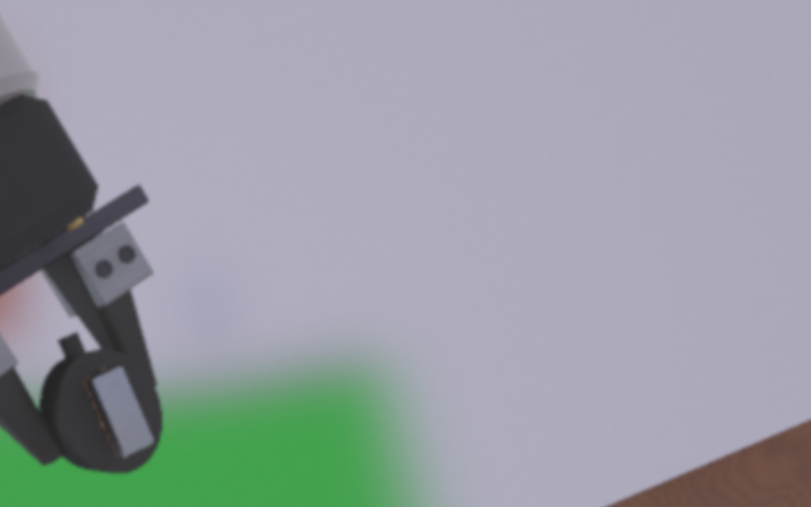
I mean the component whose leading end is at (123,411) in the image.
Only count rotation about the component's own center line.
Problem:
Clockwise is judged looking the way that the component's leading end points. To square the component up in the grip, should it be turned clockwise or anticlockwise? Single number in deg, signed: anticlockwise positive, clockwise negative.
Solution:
-9
